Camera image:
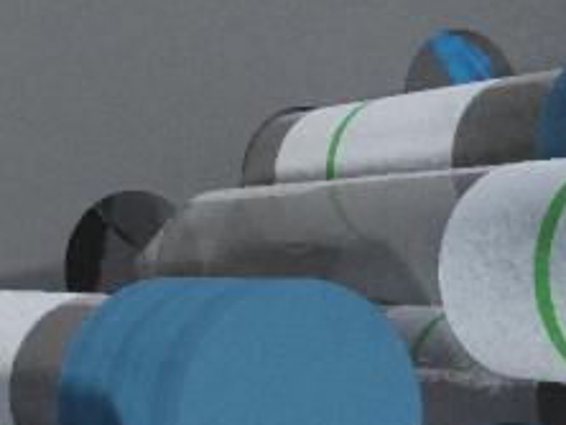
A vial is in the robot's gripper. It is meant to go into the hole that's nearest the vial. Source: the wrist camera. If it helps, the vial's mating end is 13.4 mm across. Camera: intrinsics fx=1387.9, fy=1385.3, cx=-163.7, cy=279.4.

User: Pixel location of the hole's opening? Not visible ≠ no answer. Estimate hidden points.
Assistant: [134, 267]
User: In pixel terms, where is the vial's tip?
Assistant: [149, 268]
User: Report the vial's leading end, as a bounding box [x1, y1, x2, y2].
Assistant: [133, 250, 165, 286]
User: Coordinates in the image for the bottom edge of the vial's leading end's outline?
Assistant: [149, 286]
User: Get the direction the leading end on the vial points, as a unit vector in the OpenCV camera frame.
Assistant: [-0.31, -0.01, 0.95]
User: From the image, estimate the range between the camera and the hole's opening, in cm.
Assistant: 13.3 cm
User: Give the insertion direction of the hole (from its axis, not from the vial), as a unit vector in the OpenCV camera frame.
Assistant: [-0.31, -0.01, 0.95]
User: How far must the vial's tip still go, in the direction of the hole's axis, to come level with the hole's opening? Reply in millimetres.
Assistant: 1 mm
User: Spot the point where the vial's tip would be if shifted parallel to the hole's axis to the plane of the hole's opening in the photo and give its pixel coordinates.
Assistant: [141, 268]
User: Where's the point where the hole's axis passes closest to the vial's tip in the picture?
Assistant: [142, 268]
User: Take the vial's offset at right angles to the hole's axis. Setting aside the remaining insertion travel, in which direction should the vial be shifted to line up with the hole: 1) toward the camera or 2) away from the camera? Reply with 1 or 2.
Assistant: 1
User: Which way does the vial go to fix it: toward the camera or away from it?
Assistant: Toward the camera, 1 mm.
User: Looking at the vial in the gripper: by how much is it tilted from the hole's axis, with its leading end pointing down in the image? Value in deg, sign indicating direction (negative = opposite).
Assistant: 0
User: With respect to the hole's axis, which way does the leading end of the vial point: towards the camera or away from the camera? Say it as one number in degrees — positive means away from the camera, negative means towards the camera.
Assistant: 0
